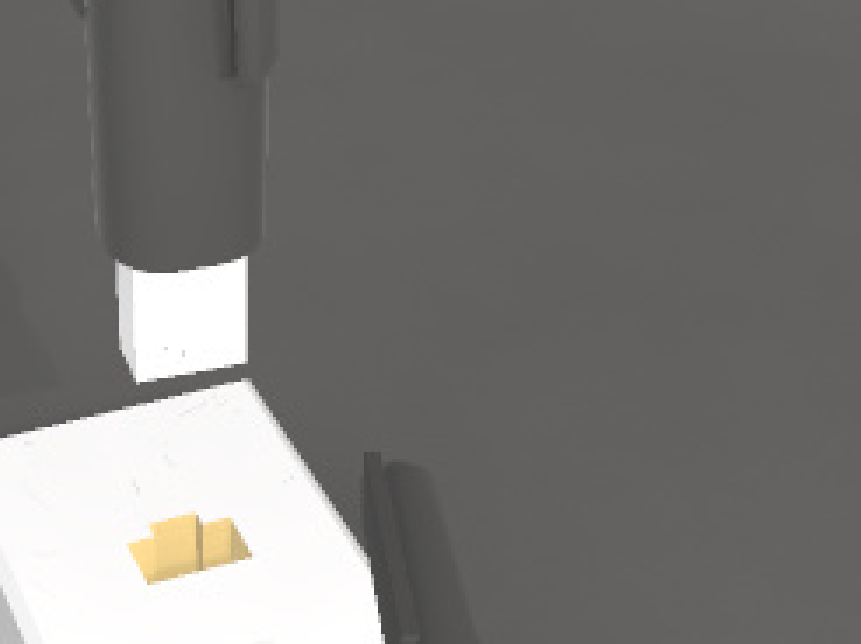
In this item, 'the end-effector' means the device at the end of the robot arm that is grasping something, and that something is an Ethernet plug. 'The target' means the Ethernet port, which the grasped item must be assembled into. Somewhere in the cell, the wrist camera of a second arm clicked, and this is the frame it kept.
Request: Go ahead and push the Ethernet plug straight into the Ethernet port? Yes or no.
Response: No. Twist the Ethernet plug 3.8 deg anticlockwise, as seen from its back end. Then guide it straight in.
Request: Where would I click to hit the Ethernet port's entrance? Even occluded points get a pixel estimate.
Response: (189,550)
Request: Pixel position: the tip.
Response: (182,356)
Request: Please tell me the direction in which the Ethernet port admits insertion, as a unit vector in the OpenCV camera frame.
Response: [0.03, 0.83, 0.55]
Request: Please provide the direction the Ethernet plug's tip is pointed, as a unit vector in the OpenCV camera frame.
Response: [0.02, 0.83, 0.55]
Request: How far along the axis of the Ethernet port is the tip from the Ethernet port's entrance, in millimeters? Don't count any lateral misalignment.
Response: 26.3 mm
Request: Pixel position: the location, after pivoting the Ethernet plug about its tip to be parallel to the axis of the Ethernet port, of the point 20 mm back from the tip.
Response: (177,189)
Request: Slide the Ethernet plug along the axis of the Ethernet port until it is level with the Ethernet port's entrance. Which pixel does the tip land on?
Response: (189,549)
